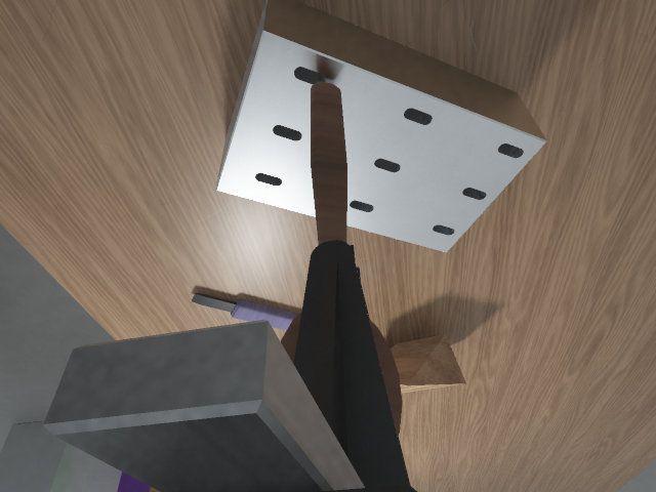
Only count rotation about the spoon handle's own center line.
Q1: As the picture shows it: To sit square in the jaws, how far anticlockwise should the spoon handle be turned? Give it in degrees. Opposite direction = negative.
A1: 24
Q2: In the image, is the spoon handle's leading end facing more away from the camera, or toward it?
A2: away
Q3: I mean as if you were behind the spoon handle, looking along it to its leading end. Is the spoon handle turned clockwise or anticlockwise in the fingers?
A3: clockwise
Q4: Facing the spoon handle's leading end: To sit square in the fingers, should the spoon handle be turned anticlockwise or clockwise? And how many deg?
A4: clockwise, 24 deg
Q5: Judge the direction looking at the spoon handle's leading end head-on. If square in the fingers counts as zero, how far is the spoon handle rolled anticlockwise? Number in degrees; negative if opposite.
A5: 24
